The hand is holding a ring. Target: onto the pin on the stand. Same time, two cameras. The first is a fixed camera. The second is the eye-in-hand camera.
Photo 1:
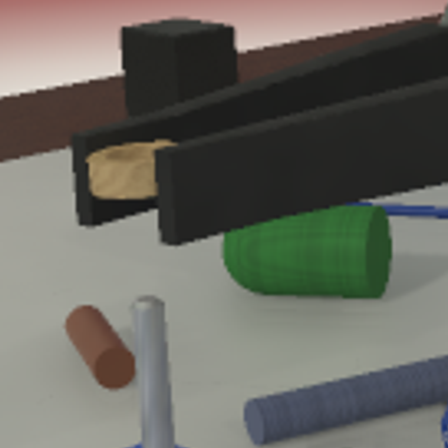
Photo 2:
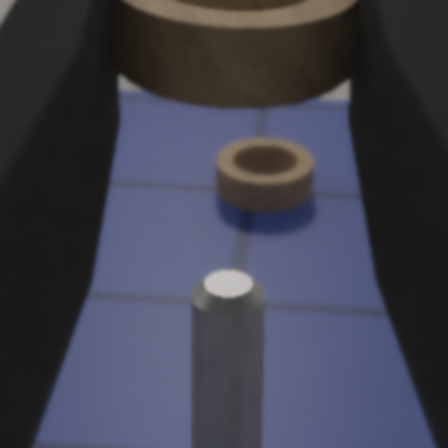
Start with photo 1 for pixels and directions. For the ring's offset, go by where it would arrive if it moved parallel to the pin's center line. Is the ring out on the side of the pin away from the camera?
Yes
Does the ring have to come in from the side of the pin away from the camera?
Yes
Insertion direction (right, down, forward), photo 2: [-0.01, 0.93, 0.36]
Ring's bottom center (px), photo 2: (232, 60)
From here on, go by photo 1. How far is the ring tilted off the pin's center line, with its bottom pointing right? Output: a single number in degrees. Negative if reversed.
2
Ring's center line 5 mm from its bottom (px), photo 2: (234, 3)
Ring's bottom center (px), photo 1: (142, 187)
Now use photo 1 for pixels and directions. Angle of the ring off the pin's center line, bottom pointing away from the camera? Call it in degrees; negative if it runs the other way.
-1
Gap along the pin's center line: 22.4 mm
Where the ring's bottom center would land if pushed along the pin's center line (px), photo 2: (229, 292)
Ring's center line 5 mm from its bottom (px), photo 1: (140, 162)
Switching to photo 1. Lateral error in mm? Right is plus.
1.1 mm
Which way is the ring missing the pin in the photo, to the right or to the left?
It's missing it to the right.
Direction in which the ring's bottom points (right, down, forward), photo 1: [0.08, 0.96, 0.25]
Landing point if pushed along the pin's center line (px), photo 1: (151, 296)
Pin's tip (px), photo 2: (228, 283)
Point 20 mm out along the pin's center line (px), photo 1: (138, 200)
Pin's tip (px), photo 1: (146, 298)
